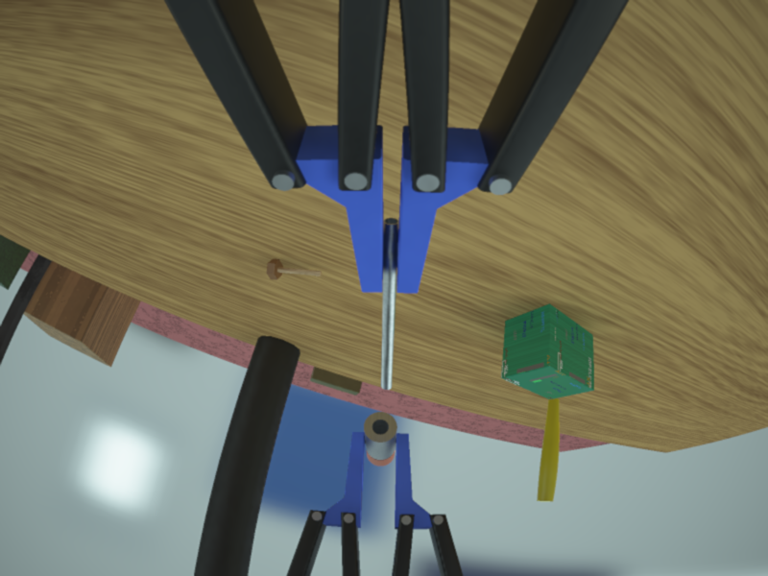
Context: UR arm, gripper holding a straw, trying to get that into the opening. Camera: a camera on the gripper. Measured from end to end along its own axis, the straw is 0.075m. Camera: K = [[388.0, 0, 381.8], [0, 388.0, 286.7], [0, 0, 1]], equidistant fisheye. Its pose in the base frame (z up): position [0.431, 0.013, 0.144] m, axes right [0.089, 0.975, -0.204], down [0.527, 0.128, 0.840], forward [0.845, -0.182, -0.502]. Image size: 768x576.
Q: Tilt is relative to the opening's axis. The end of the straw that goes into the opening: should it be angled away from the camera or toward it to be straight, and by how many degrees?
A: Away from the camera, 10°
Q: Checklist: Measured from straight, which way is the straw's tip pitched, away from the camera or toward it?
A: The tip is pitched 10° toward the camera.
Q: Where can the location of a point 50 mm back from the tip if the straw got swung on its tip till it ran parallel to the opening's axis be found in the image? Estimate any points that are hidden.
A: [388, 310]
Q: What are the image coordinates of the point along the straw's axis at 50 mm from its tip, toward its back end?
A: [389, 290]
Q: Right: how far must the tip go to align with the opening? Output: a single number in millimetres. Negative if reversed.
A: -2.6
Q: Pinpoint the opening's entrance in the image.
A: [380, 426]
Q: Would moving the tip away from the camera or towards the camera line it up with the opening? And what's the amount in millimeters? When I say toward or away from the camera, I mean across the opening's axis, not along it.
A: Towards, 2.8 mm
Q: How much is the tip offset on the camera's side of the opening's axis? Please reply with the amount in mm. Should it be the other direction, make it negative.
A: -2.8
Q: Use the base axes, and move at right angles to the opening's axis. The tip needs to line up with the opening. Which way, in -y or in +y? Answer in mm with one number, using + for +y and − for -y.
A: -2.0
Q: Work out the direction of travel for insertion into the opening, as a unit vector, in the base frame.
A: [0.98, -0.05, 0.19]
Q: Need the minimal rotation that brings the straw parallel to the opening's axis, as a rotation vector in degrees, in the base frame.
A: [1, 10, -2]
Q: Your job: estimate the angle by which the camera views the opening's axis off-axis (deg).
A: 21°
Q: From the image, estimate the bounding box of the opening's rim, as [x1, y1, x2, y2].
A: [372, 419, 388, 434]
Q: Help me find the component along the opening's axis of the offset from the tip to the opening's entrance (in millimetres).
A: 40.3 mm
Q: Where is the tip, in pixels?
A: [386, 385]
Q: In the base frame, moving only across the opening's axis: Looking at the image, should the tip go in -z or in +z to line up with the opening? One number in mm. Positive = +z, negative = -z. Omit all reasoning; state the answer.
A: 3.2
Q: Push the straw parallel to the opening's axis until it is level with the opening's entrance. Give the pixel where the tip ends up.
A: [385, 421]
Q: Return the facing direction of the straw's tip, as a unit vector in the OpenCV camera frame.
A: [-0.01, 0.79, 0.61]
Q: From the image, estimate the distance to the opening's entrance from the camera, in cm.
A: 19.7 cm
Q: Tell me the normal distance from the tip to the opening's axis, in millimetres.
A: 3.8 mm
